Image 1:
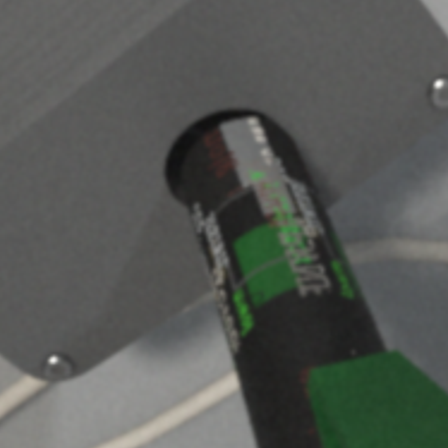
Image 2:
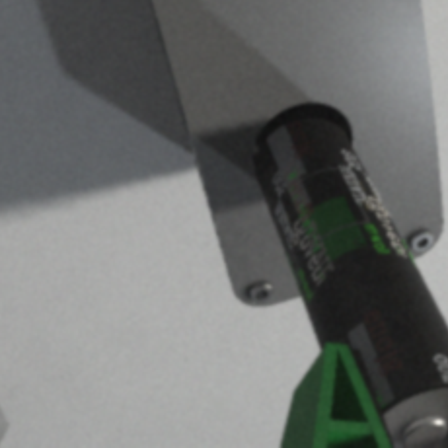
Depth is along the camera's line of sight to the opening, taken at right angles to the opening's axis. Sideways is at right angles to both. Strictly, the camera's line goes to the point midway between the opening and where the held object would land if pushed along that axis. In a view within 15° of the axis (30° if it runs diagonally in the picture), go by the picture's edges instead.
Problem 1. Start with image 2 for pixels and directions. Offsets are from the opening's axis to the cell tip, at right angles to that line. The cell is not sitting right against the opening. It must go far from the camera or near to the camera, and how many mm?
Near to the camera, by 1 mm.
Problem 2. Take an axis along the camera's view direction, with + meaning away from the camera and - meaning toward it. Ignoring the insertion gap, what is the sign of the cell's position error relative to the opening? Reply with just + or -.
+
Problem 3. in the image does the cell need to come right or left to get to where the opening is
right
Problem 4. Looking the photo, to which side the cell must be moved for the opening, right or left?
Right
